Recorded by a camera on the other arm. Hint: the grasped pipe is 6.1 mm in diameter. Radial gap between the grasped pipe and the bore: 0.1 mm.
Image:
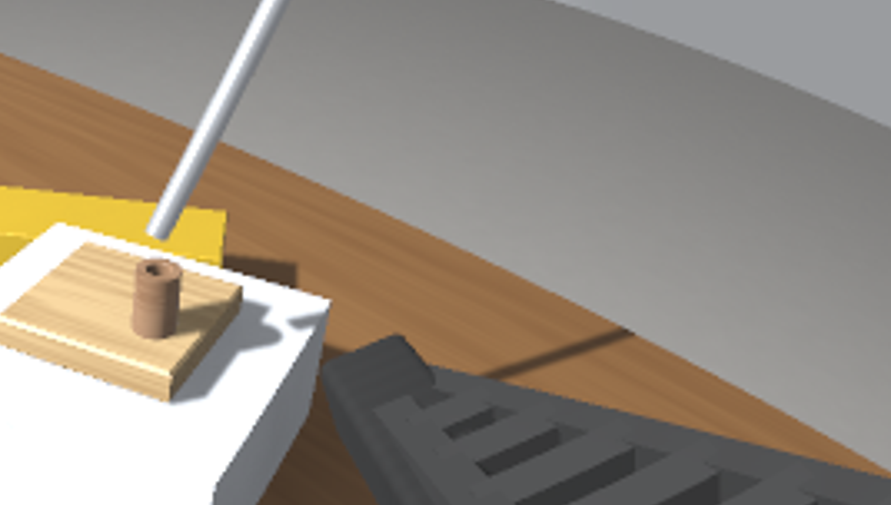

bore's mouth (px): (158, 269)
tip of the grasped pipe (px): (156, 235)
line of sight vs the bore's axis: 61°
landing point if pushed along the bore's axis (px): (153, 267)
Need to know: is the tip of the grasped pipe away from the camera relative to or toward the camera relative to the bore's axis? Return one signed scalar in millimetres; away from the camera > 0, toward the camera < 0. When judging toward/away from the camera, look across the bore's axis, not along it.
0.5
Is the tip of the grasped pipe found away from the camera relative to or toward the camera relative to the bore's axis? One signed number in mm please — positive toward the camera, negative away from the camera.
-0.5
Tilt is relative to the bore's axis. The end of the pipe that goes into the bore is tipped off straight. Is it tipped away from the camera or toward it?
toward
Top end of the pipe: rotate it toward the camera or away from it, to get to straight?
Toward
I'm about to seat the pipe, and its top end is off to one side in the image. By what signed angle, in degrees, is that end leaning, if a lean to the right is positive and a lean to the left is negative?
22°
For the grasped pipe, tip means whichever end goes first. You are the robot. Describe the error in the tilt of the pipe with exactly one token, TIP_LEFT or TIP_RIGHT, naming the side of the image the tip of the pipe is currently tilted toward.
TIP_LEFT
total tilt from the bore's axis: 27°
